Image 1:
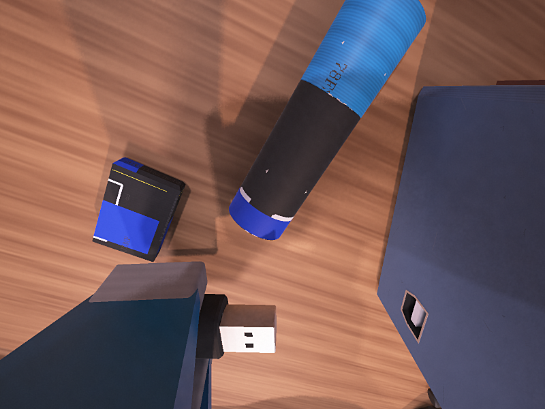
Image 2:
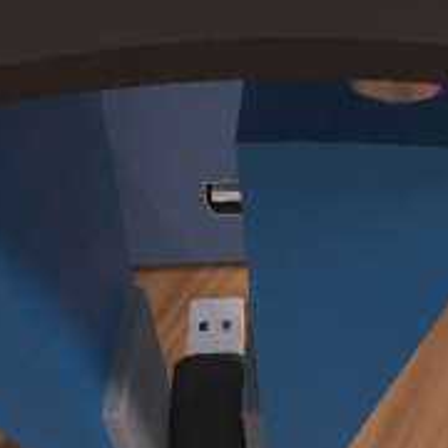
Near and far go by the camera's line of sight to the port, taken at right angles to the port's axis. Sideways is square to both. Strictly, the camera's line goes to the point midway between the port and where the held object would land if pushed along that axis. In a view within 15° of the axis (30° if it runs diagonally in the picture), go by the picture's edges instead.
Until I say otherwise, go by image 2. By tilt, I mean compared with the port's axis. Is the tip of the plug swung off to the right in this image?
No.
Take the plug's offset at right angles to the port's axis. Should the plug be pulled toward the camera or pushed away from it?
pushed
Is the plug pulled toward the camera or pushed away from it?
pulled
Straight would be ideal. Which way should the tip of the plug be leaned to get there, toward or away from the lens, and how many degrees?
Away from the lens, 6°
